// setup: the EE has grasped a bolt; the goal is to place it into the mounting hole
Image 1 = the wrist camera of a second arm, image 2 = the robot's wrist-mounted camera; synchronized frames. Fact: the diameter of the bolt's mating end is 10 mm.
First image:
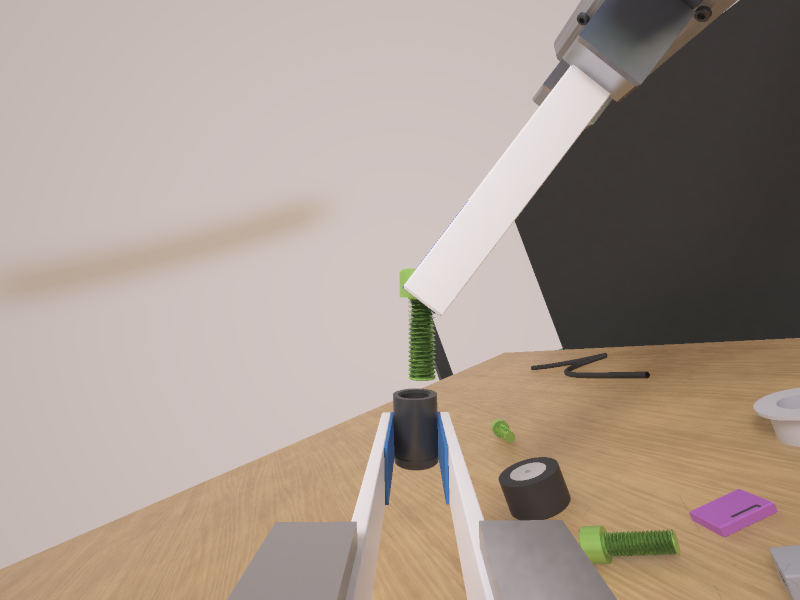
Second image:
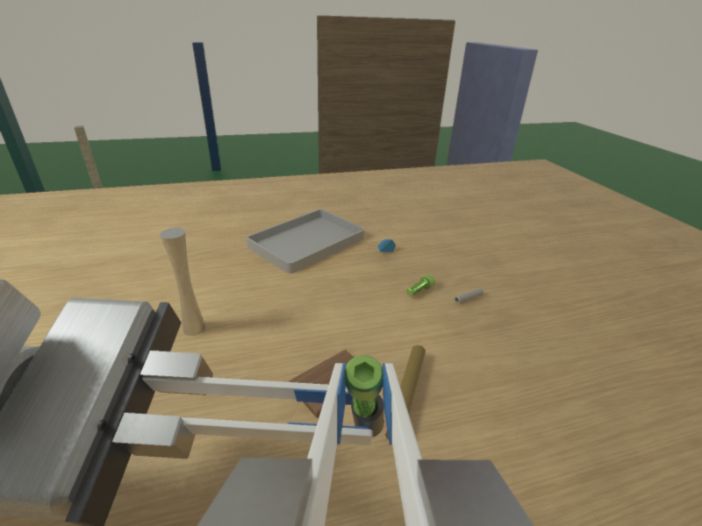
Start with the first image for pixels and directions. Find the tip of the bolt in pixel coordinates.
(422, 378)

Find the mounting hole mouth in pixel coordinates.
(414, 393)

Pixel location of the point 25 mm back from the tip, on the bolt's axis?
(421, 308)

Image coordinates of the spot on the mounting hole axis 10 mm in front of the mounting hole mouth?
(414, 366)

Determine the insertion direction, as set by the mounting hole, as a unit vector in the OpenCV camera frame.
[0.03, 1.00, 0.06]

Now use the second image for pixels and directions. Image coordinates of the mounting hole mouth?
(367, 405)

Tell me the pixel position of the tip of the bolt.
(364, 406)

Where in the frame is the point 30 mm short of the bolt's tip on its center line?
(364, 381)

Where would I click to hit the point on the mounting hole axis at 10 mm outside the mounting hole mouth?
(366, 397)

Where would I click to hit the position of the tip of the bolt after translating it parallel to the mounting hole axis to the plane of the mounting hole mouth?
(364, 410)

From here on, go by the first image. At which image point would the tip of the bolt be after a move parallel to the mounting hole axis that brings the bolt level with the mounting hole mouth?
(422, 394)

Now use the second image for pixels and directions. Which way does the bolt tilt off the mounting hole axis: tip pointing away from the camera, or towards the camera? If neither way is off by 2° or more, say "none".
none

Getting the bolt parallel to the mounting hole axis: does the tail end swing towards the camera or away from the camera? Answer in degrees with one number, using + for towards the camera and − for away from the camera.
-1

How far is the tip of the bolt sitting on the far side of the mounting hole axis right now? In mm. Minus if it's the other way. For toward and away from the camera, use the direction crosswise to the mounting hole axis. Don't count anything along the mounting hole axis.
-2.5

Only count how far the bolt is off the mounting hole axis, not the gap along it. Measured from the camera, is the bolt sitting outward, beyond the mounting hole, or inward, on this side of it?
Inward

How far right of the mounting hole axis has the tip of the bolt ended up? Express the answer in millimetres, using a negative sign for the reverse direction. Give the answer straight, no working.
-1.5

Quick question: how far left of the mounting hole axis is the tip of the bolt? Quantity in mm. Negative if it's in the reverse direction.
1.5

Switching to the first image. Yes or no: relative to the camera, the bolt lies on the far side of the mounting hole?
No

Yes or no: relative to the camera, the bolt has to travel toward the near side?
No

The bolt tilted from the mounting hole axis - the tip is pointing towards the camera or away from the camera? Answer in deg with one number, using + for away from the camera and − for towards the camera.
-3

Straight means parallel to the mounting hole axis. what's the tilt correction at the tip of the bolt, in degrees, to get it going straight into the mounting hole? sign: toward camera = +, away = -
-3°
